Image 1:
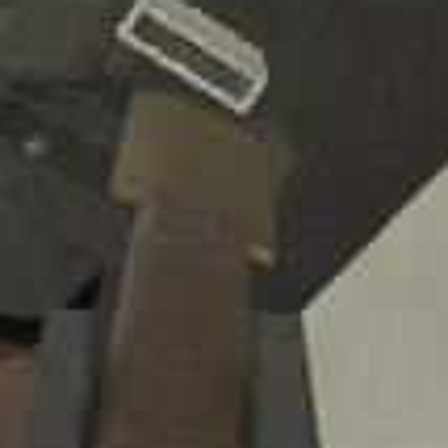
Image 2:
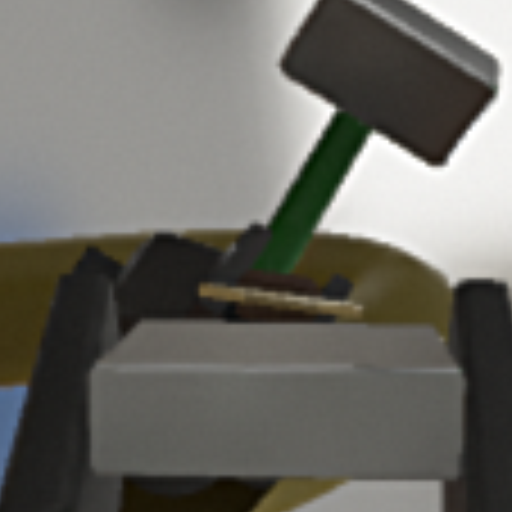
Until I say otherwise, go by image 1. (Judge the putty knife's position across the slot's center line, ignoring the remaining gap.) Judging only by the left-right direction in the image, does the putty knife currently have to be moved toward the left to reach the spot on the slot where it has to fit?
Yes
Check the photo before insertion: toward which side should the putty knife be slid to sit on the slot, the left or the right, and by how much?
The left, 3 mm
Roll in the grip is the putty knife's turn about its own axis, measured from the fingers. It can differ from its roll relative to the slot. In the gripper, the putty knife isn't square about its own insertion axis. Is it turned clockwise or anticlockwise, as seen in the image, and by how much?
clockwise, 25°
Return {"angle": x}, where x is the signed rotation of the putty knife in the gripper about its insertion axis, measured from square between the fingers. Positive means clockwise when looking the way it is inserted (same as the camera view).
{"angle": 25}
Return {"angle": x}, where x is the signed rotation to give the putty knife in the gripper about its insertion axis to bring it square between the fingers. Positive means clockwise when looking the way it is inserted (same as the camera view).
{"angle": -25}
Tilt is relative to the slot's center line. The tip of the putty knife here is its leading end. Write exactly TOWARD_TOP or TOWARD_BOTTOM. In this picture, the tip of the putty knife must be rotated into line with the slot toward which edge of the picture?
TOWARD_BOTTOM
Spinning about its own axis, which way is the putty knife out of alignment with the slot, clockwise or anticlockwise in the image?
It's out anticlockwise.
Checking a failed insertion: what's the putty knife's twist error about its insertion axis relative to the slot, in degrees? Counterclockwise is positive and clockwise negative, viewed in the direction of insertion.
7°
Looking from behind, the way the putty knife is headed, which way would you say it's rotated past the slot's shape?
Counterclockwise.
